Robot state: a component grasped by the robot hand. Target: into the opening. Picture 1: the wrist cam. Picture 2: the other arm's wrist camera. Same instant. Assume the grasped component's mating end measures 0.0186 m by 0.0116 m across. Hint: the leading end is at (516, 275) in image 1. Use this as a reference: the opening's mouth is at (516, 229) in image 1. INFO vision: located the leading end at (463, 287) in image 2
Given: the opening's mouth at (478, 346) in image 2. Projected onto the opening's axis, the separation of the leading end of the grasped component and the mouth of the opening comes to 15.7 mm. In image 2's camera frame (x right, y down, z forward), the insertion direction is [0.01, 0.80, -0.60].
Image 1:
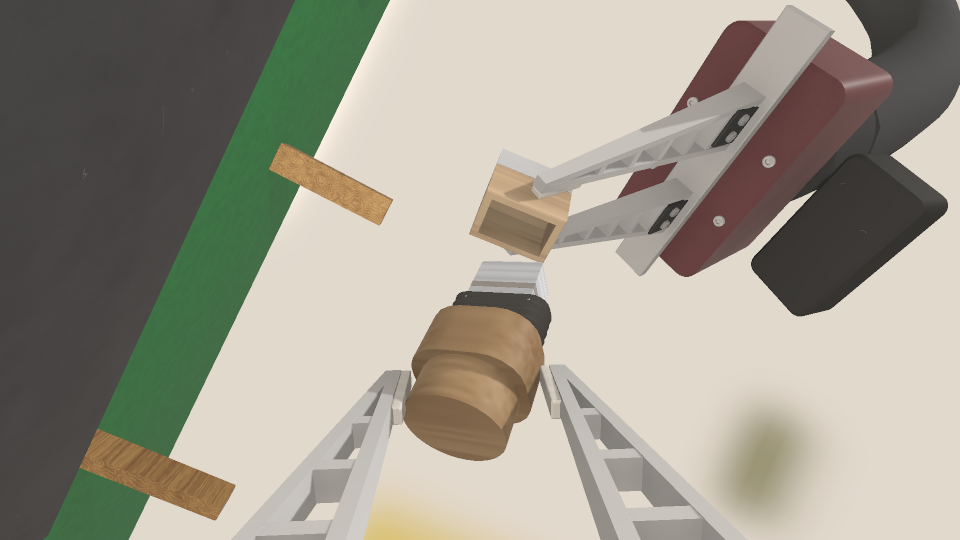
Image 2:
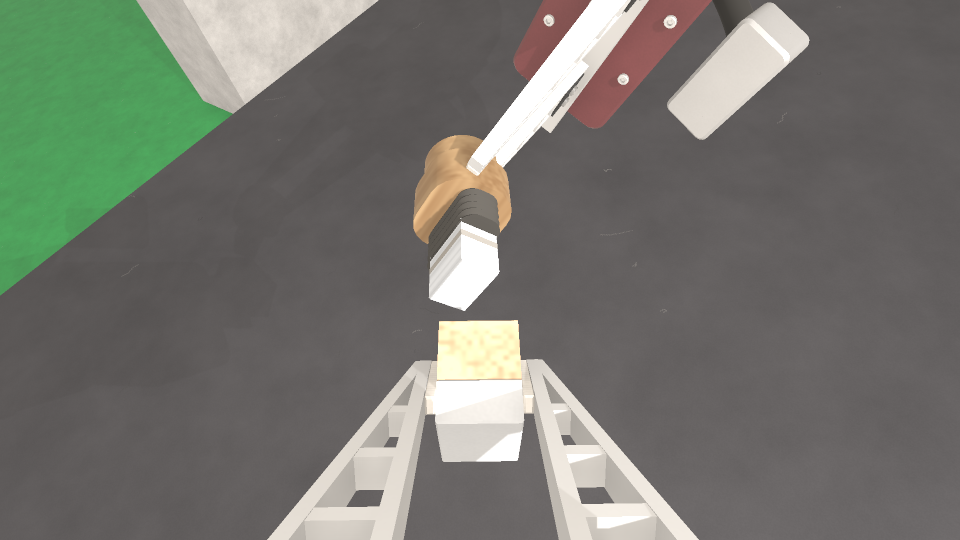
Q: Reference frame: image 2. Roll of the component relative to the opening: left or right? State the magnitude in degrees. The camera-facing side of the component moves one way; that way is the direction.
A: 32 degrees right

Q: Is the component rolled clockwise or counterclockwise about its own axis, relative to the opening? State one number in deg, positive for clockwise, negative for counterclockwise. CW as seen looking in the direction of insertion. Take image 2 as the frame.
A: -32

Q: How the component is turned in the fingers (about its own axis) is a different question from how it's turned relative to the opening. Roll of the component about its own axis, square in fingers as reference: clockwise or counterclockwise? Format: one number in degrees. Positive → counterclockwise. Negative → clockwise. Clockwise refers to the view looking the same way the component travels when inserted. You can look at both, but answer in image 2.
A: 13

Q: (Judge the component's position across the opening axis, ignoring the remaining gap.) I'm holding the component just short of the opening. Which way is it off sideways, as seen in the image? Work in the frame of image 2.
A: Left.

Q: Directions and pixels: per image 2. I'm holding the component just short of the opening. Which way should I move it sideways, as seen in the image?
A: Right.

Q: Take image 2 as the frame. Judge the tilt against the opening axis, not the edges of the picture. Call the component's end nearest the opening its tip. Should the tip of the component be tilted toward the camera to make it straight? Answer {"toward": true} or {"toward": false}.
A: {"toward": false}

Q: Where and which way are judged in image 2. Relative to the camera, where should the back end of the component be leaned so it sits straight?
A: Toward the camera

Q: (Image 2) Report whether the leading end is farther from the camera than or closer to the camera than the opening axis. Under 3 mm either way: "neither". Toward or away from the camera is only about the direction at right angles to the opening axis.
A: Closer

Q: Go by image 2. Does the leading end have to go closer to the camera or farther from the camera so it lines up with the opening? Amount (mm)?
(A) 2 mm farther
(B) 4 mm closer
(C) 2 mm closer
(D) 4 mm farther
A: D

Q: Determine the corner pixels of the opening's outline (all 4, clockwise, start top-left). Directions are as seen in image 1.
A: (491, 199), (556, 225), (538, 256), (477, 232)

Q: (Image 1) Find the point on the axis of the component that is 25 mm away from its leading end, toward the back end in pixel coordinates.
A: (491, 336)

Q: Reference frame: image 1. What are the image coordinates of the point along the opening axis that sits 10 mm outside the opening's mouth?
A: (510, 248)

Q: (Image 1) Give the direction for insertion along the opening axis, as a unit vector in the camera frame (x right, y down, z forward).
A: [0.22, -0.65, 0.72]

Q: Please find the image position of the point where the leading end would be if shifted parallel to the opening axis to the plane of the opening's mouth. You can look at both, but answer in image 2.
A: (462, 337)

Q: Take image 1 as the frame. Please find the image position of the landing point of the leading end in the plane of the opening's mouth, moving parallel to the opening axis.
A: (524, 243)
